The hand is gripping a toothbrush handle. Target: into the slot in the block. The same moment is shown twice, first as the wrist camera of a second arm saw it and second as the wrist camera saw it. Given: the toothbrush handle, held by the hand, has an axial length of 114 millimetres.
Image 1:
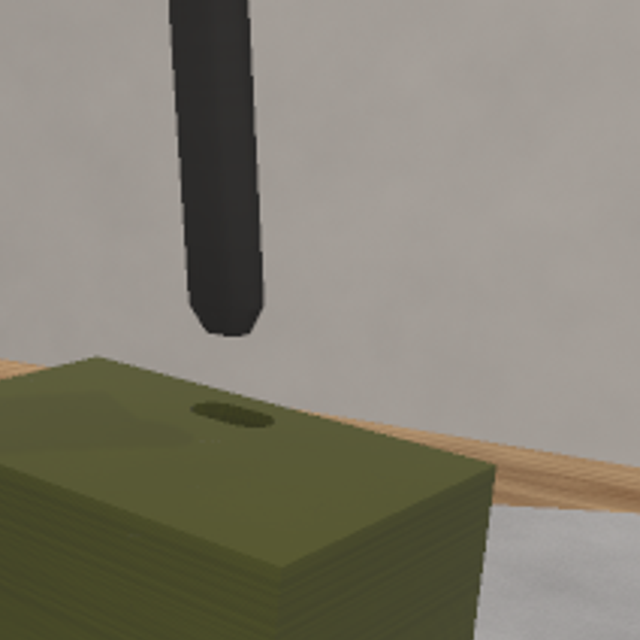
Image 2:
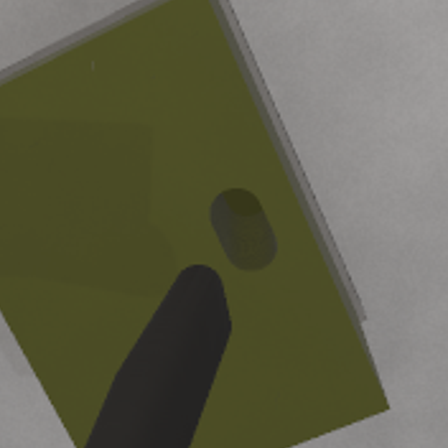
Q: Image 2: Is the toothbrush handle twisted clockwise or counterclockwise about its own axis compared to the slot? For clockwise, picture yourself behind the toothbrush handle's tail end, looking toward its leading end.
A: clockwise
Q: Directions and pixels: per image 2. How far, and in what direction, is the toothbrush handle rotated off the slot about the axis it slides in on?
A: 12.0 degrees clockwise
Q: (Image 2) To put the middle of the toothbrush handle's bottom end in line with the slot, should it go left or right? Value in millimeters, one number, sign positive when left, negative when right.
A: -5
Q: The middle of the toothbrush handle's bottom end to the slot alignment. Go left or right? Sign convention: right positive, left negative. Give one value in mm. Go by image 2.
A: 5
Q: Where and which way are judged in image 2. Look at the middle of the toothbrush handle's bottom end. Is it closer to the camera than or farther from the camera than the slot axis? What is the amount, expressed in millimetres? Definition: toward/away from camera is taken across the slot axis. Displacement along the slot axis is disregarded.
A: 6 mm farther
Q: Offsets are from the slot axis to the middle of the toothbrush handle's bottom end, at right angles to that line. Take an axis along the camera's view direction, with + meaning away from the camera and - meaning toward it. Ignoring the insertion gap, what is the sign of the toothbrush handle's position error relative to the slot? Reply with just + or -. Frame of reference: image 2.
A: +
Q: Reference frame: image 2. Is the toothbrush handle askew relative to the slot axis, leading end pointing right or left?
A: right
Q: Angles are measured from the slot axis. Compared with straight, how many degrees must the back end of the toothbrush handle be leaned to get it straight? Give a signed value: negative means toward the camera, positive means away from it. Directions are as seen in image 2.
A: +3.3°
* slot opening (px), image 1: x=232, y=414
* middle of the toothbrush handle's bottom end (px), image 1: x=227, y=331
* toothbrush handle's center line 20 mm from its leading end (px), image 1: x=219, y=191
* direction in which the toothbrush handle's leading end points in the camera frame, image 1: [0.09, 0.96, 0.28]
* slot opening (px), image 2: x=243, y=230
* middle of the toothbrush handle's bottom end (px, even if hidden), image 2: x=207, y=299
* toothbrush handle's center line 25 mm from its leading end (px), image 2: x=180, y=354
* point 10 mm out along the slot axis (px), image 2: x=244, y=248
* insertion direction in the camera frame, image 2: [0.08, -0.35, 0.93]
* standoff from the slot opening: 15 mm
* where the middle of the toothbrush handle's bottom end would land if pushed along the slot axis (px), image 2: x=208, y=268
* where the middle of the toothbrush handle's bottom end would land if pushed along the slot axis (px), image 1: x=220, y=430
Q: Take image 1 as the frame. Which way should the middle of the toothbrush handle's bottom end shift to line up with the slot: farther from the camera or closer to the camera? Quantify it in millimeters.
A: 8 mm farther
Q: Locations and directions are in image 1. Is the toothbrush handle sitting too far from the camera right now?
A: No
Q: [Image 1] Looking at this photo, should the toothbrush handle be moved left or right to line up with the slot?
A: It should be moved right.
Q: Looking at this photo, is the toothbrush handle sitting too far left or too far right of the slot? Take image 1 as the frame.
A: It's sitting too far left.
